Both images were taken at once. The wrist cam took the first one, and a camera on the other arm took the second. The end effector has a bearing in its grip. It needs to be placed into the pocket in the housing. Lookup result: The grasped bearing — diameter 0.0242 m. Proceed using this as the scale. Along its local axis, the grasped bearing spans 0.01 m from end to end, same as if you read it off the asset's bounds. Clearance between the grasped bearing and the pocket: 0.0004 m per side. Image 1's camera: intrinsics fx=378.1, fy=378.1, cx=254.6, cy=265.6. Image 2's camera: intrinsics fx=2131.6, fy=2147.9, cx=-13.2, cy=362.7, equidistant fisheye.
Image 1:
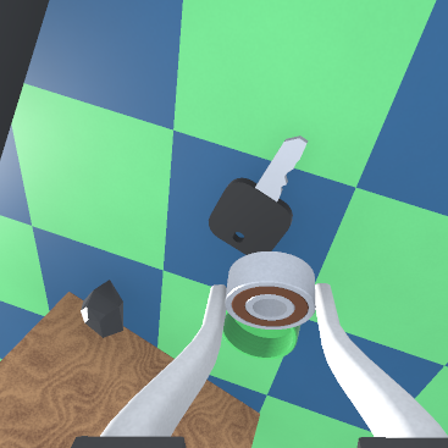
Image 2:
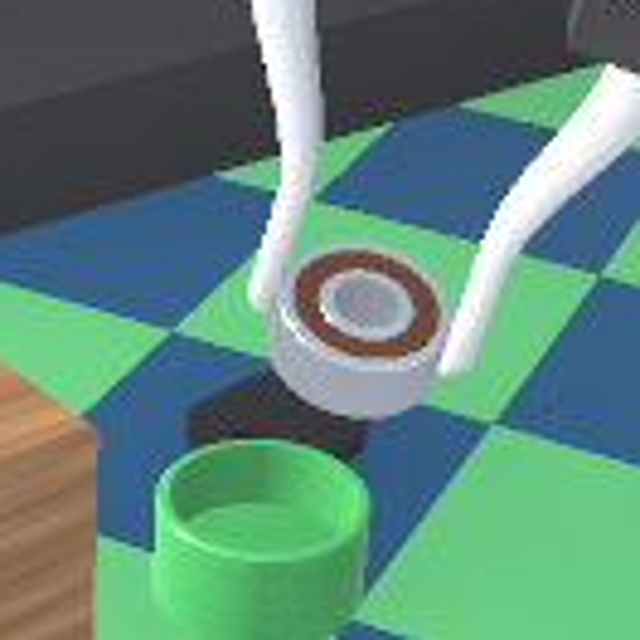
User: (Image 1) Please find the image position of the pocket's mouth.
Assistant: [256, 333]

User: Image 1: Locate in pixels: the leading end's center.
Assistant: [271, 279]

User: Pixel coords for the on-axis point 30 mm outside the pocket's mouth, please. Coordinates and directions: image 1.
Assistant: [231, 409]

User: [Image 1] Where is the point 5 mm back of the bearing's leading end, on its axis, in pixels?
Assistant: [270, 293]

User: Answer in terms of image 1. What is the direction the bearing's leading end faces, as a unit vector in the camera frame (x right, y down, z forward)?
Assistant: [0.07, -0.79, 0.61]

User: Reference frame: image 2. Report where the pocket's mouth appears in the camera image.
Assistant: [264, 496]

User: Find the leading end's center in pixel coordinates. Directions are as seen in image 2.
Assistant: [353, 351]

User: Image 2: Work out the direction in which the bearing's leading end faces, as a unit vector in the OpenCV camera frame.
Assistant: [-0.06, 0.67, 0.74]

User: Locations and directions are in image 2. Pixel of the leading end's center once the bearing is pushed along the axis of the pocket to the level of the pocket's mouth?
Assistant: [350, 388]

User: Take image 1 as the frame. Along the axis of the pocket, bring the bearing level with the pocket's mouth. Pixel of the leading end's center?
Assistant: [275, 266]

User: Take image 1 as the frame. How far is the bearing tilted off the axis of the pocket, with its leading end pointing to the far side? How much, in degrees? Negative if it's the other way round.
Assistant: -13

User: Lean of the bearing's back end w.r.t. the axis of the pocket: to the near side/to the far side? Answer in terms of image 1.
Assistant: far side

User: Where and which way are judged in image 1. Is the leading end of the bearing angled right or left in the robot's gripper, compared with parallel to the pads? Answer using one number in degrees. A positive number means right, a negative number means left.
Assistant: 3

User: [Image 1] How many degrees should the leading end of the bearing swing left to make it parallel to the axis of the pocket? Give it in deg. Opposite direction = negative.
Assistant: -13

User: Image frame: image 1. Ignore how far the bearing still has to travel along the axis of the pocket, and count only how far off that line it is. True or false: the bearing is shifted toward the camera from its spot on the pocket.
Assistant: True

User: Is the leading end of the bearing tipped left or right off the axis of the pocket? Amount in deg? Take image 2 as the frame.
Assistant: left, 7°

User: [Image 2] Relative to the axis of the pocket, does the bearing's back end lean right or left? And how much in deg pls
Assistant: right, 7°
